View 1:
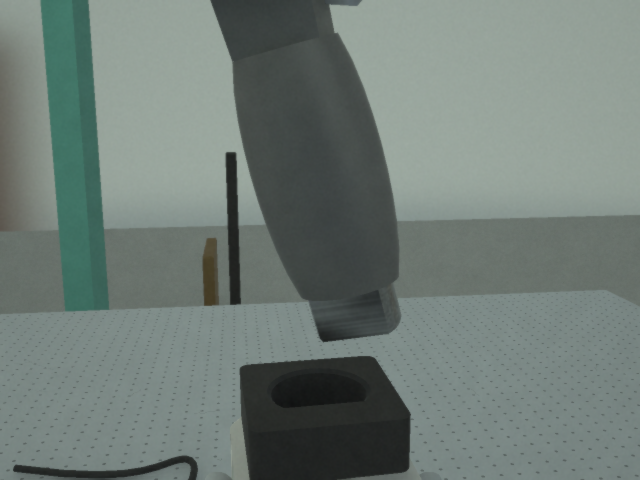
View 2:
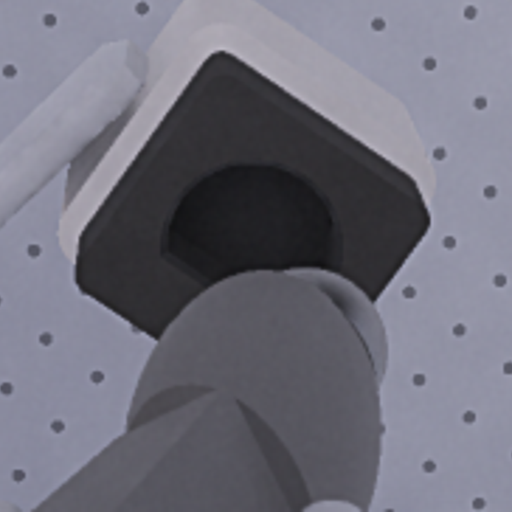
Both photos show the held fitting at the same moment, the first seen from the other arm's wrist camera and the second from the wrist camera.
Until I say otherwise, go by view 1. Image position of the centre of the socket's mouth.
[318, 389]

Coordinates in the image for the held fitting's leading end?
[360, 327]

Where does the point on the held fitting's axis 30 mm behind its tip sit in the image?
[290, 68]

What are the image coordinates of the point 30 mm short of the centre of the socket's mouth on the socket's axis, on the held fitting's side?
[317, 132]

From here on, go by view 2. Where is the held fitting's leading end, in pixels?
[309, 345]

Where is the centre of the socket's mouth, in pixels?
[251, 248]

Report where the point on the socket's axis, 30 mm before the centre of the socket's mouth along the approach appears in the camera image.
[278, 451]

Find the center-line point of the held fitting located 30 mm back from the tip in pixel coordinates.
[227, 491]

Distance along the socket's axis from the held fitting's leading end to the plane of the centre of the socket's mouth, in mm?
7.7 mm

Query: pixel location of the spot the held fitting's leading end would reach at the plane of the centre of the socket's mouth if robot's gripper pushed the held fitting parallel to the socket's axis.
[300, 299]

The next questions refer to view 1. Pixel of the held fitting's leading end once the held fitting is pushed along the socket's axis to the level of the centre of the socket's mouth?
[359, 389]

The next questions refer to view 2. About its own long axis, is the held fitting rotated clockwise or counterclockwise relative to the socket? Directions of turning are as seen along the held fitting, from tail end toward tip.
Clockwise

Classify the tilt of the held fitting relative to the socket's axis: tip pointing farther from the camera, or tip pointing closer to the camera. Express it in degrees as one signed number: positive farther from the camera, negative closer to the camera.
11

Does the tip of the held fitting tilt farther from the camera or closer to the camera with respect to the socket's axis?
Farther

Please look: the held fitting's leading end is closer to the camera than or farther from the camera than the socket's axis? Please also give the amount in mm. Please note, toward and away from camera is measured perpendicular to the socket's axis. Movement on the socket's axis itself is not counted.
Farther, 4.0 mm

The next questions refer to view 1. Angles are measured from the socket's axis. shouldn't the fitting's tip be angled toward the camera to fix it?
yes

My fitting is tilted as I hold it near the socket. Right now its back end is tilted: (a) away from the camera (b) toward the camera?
b
